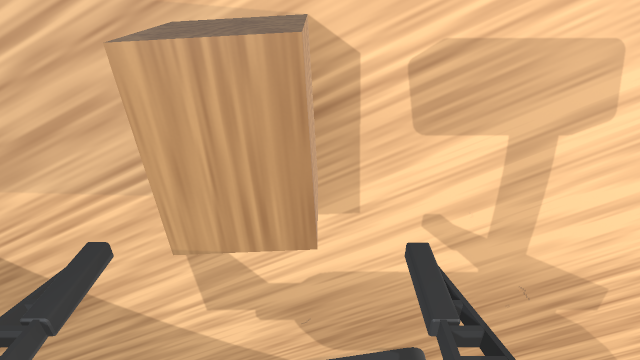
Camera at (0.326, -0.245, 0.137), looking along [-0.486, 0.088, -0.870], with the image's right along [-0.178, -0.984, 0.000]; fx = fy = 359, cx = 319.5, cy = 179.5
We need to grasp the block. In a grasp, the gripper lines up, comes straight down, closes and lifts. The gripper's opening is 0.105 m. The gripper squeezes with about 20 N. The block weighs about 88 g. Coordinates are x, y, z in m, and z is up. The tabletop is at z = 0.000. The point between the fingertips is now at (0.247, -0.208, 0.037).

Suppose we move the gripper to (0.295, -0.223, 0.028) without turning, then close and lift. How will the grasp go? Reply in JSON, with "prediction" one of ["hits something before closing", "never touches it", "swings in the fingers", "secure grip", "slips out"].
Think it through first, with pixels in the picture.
Open fingertips: (101, 103) and (437, 104)
Their height above the table: 0.028 m
Way in: clear.
The fingers overlap it by 0.018 m from their tips.
Width at the pads: 0.047 m
Once gripped, the pads press on it head-on.
Weight: about 88 g
Center of mass: (242, 131), 0.011 m horizontally from the middle of where it's gripped
The pads can hold that.
Answer: {"prediction": "secure grip"}

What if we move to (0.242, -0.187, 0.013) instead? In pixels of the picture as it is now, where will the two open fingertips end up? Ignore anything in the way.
(99, 226) and (344, 226)

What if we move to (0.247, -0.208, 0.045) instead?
(100, 265) and (410, 265)
